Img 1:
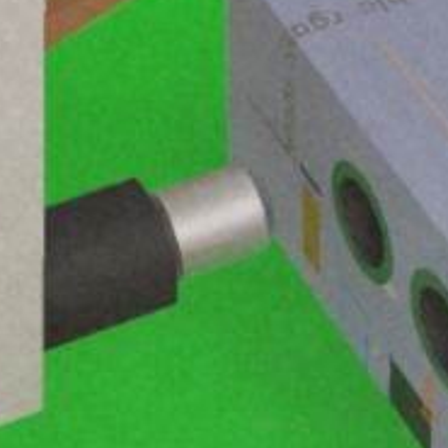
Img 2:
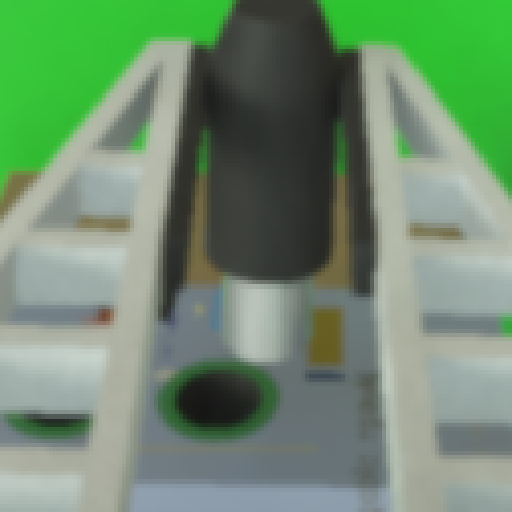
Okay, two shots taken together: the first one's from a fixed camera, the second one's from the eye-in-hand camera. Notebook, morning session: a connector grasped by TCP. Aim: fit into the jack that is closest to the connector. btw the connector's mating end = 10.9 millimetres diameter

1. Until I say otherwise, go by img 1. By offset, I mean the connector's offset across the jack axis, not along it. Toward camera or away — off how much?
2.5 mm away from the camera.
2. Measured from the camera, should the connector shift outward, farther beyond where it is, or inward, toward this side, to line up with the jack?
Inward
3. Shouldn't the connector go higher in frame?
No
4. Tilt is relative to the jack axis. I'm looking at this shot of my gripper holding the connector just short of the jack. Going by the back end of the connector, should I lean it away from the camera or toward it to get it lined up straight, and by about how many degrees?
Toward the camera, 3°
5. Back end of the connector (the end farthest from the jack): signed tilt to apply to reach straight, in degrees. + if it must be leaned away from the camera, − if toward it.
-3°
